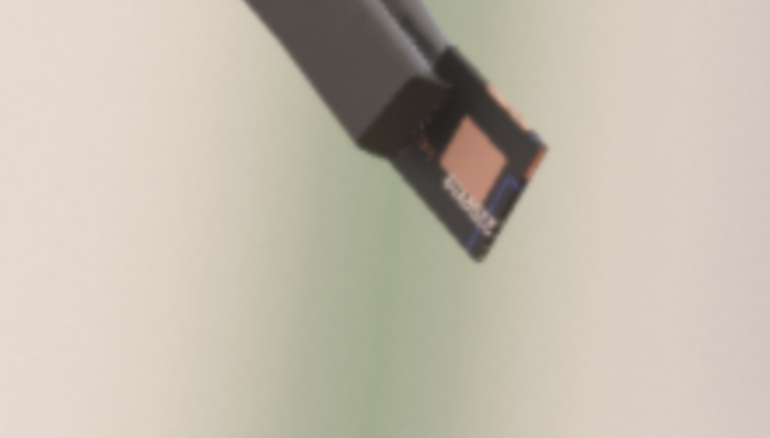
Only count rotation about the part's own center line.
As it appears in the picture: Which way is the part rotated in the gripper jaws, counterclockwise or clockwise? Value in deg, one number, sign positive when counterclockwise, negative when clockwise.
11.1
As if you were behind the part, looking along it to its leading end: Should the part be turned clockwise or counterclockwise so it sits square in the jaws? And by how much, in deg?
counterclockwise, 11.1°
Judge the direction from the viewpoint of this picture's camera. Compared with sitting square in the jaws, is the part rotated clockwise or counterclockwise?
counterclockwise
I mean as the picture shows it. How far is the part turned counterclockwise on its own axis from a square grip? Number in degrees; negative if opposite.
11.1
